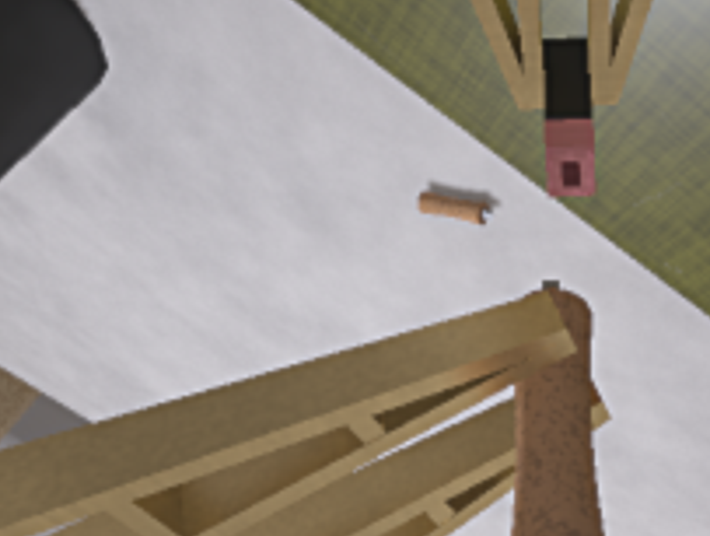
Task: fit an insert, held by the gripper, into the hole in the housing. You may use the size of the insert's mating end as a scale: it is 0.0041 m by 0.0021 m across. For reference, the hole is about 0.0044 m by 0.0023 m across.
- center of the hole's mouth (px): [570, 174]
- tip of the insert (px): [549, 291]
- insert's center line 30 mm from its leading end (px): [556, 510]
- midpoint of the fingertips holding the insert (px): [581, 357]
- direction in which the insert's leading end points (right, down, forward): [-0.01, -0.80, 0.60]

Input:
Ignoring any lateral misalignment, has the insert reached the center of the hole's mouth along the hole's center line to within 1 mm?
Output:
no
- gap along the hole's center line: 18.1 mm
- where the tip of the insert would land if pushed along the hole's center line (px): [547, 187]

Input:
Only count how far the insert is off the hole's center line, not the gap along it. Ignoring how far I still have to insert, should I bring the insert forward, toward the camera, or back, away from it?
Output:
I should bring it forward.

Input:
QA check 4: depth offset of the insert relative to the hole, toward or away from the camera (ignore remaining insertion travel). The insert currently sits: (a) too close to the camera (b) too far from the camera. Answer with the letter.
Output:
b

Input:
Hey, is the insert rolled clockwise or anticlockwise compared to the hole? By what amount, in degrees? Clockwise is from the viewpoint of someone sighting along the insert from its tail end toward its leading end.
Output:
Unclear from this view: probably between 13° clockwise and 21° anticlockwise. A closer look or another angle would help.

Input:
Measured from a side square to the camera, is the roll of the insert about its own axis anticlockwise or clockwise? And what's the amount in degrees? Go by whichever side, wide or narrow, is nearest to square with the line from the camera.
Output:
Can't tell exactly from this view: probably between 23° clockwise and 11° anticlockwise. A closer look or another angle would help.

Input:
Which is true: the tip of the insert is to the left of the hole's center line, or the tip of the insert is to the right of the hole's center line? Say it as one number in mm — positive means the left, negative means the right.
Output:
+3.1

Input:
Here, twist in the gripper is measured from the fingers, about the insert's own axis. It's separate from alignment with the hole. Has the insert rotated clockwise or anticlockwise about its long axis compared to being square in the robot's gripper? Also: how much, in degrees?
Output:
Unclear from this view: somewhere between 31° clockwise and 3° anticlockwise. A closer look or another angle would help.

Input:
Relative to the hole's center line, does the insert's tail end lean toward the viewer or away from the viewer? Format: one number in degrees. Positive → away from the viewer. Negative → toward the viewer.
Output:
0
